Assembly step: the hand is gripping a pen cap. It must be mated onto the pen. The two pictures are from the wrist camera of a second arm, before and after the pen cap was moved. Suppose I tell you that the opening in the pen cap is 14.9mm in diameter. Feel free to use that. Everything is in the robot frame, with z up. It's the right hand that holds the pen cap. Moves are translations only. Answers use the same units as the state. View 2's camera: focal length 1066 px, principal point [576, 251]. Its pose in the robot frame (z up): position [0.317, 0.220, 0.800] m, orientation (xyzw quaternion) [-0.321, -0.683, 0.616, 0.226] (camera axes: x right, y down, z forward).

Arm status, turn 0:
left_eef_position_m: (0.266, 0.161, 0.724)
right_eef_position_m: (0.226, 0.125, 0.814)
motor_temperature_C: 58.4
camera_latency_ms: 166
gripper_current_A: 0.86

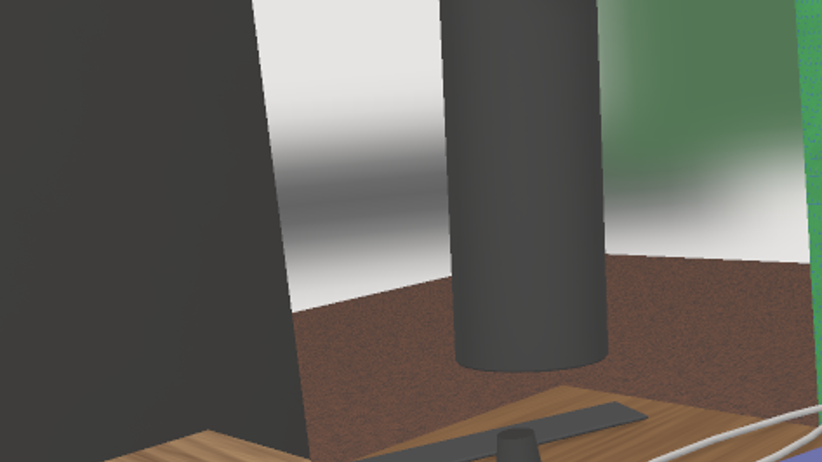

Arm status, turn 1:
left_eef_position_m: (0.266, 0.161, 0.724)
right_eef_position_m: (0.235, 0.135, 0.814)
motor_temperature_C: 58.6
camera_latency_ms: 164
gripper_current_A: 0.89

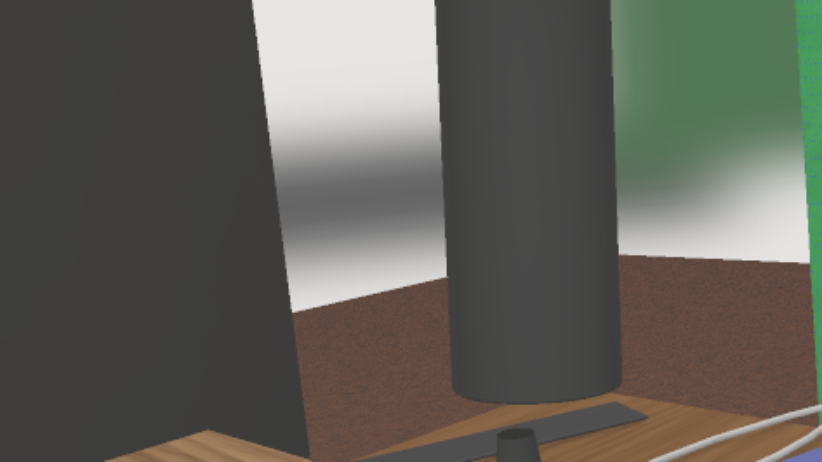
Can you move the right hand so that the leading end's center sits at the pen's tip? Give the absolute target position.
(0.238, 0.134, 0.809)
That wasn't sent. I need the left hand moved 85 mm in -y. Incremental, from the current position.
(0.000, -0.085, 0.000)
